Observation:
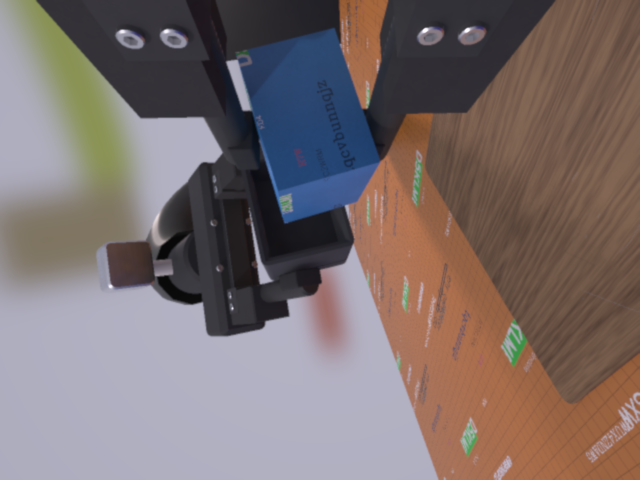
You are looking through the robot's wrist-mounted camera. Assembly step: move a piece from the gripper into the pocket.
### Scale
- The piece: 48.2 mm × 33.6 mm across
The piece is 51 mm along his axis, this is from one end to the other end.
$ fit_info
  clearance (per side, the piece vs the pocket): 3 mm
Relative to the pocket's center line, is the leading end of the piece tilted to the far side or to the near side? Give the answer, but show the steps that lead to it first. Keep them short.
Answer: If it were straight, the piece would be seen about 28° from end-on
It's seen about 20° from end-on
Its back end leans 28 - 20 = 8° to the near side, so its leading end points to the far side
Answer: Far side

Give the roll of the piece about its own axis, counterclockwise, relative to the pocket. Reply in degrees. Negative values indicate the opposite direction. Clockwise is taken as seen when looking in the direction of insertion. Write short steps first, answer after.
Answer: Across its leading end, its midline runs from [269, 172] to [340, 152]
Matched to the pocket, that would run from [268, 170] to [341, 154]
So it's rolled about 3° counterclockwise
Answer: 3

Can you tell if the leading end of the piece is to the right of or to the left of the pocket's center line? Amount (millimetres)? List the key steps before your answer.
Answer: Leading end at [305, 162], pocket at [295, 198]
Gap along the axis ≈ 28.9 mm
Pushed straight in, it lands at [305, 188]
Its miss has a component of 11.2 px right
Scale that way ≈ 1.93 px/mm
Offset = 11.2 / 1.93 = 5.8 mm
Answer: Right, 5.8 mm

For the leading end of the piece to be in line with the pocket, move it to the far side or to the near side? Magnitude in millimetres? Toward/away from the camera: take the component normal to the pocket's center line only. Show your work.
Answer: Leading end at [305, 162], pocket at [295, 198]
Gap along the axis ≈ 28.9 mm
Pushed straight in, it lands at [305, 188]
Its miss has a component of 9.5 px to the far side
Scale that way ≈ 1.78 px/mm
Offset = 9.5 / 1.78 = 5.3 mm
Answer: Near side, 5.3 mm

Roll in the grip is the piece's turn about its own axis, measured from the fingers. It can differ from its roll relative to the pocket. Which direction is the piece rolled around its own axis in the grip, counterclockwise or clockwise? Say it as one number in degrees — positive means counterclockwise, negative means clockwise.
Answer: 16
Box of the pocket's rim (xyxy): [246, 145, 346, 257]
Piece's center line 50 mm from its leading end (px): [307, 108]
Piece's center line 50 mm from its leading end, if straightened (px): [303, 89]
